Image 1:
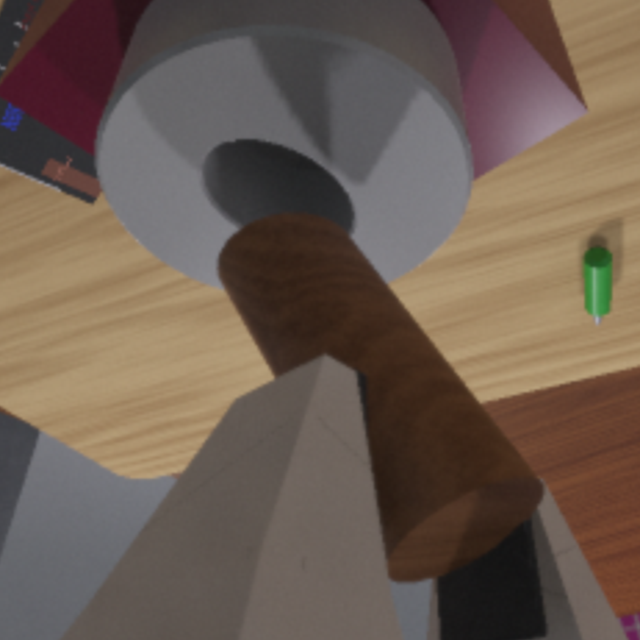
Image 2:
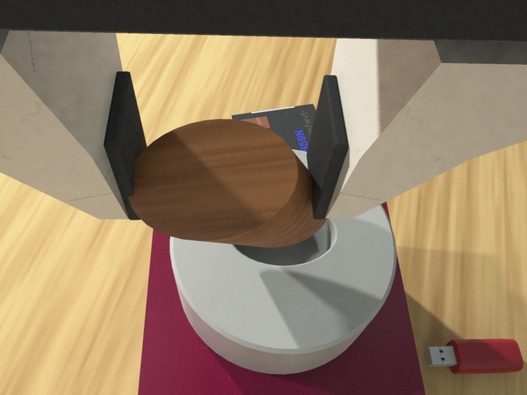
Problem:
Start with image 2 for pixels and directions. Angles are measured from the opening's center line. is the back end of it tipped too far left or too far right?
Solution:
left
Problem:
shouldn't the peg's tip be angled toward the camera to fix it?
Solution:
yes
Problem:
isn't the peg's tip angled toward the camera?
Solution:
no
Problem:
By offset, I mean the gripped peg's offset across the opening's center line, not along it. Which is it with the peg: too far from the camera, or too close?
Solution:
Too close to the camera, 1 mm.
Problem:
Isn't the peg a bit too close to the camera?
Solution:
Yes
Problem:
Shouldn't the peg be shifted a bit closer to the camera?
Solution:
No
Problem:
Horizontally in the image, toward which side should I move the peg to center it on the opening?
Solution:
The right.
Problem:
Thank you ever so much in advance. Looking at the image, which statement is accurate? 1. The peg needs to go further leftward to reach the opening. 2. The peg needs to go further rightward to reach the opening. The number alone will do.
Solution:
2
